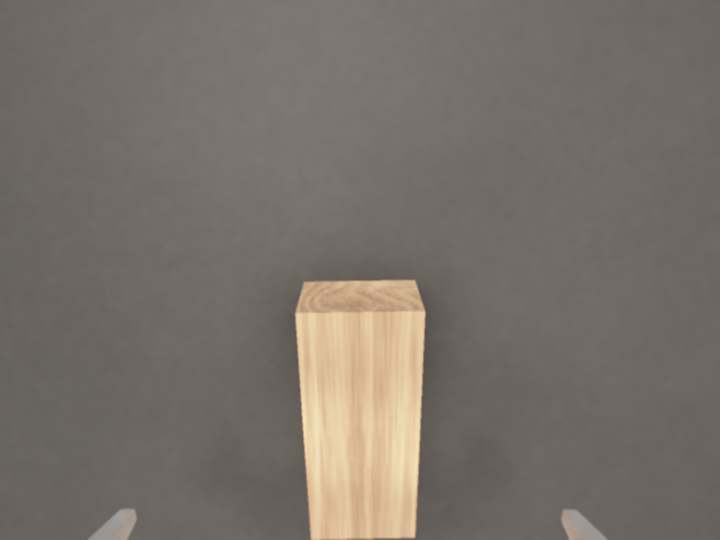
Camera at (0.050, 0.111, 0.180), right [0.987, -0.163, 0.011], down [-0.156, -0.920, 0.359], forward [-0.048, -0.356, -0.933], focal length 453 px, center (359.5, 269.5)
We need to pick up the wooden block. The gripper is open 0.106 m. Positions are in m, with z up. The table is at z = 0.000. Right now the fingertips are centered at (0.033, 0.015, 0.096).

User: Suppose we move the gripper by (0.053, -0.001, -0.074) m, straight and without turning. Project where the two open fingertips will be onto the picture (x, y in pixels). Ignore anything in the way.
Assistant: (349, 338) and (616, 340)

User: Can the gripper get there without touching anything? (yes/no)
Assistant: no

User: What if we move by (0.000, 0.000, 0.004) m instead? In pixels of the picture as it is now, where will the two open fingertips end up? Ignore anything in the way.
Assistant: (127, 528) and (569, 528)
